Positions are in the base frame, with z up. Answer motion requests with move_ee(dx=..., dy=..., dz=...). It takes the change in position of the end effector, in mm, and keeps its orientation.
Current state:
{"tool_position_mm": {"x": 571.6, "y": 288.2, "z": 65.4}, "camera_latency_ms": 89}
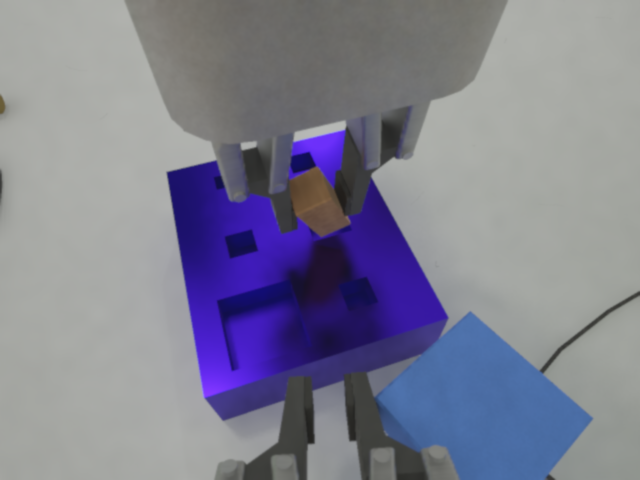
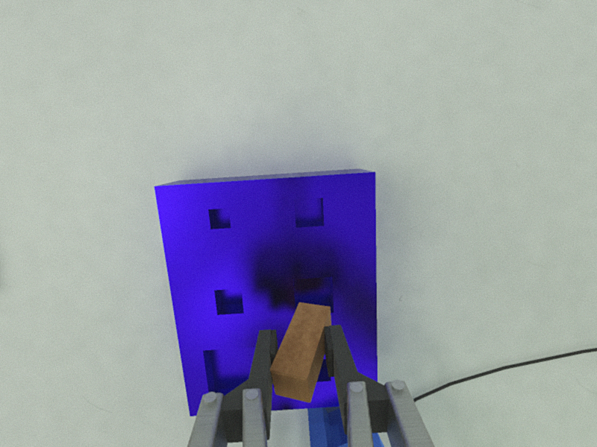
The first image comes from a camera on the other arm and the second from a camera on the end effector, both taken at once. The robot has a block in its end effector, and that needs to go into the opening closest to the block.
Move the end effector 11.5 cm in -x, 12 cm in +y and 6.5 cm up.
move_ee(dx=-115.0, dy=120.0, dz=65.0)
